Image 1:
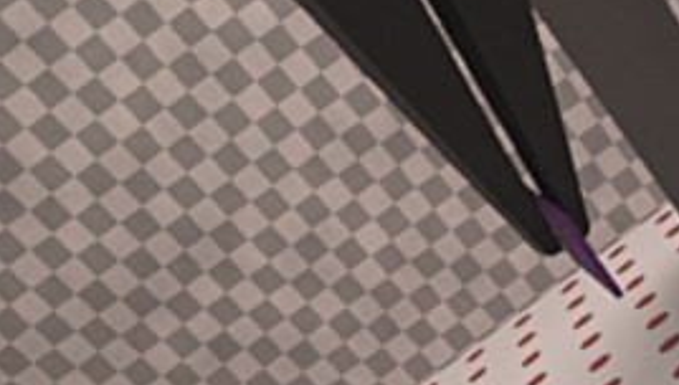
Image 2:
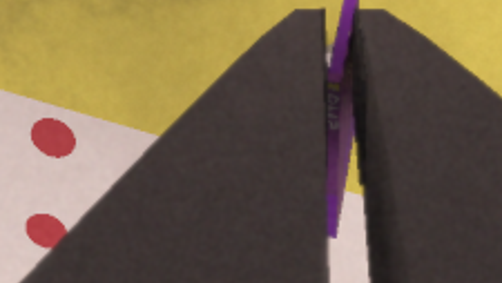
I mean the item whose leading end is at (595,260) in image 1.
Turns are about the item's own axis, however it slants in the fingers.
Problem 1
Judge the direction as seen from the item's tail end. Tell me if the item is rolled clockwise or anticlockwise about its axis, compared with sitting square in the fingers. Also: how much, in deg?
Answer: 9° clockwise
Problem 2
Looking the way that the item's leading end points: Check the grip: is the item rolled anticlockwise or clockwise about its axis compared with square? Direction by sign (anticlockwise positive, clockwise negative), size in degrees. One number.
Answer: -9
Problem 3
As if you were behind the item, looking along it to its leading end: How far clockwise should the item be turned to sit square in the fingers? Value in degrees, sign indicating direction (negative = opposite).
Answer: -9
